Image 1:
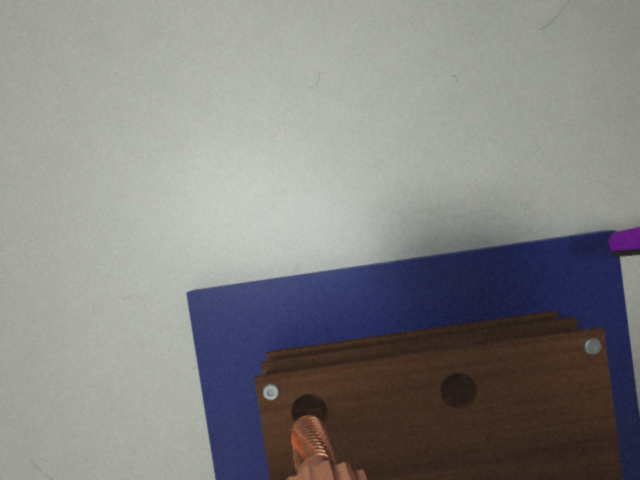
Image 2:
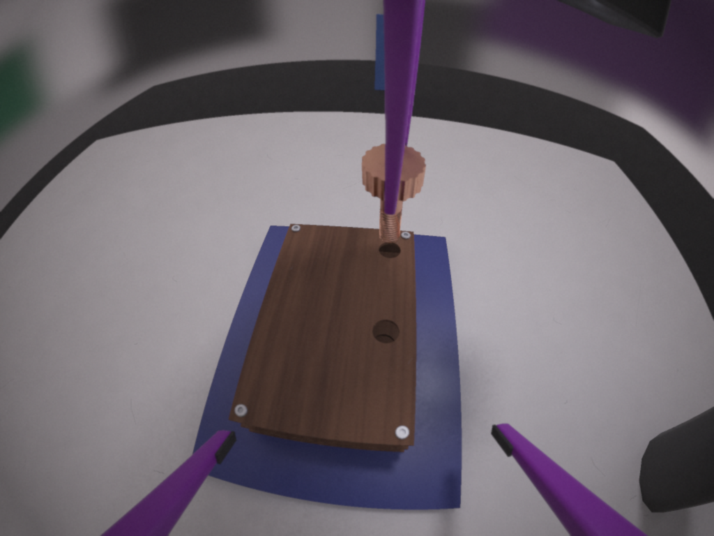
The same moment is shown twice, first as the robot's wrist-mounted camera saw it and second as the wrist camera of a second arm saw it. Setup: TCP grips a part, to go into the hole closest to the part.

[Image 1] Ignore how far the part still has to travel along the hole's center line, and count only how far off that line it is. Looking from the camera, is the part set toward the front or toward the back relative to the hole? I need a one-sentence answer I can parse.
It is set toward the back.
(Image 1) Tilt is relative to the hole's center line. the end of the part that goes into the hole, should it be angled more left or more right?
right
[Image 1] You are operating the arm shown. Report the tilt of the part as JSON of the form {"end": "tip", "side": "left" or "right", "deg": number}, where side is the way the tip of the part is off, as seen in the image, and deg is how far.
{"end": "tip", "side": "left", "deg": 8}
